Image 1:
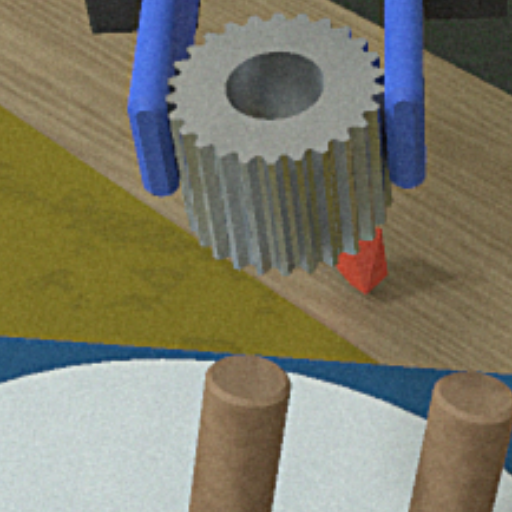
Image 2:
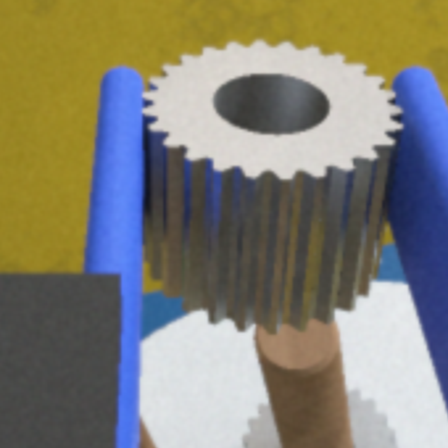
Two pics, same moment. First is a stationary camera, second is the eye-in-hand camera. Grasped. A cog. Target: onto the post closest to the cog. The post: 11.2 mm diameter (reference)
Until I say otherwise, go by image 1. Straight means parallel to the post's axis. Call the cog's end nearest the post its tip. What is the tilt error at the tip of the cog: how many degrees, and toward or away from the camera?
17° away from the camera
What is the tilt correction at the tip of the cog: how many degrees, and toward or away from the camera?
17° toward the camera
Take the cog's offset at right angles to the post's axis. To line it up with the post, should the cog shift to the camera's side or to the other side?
the camera's side
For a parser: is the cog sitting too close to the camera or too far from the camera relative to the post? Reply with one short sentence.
It is too far from the camera.
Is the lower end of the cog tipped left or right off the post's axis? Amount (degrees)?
right, 11°
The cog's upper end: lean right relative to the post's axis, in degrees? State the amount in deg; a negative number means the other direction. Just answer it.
-11
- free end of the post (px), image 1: [248, 376]
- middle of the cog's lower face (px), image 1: [288, 198]
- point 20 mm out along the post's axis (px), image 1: [267, 243]
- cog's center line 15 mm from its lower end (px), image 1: [277, 108]
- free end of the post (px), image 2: [295, 334]
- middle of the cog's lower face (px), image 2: [260, 249]
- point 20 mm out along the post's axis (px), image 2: [279, 252]
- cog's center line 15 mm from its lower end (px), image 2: [268, 134]
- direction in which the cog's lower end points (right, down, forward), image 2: [0.00, 0.83, 0.55]
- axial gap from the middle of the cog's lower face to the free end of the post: 25.2 mm
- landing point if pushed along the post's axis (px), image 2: [283, 354]
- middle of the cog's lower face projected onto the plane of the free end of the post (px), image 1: [264, 366]
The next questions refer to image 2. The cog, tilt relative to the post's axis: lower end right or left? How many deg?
left, 12°
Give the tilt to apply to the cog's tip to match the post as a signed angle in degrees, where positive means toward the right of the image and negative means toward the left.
+12°
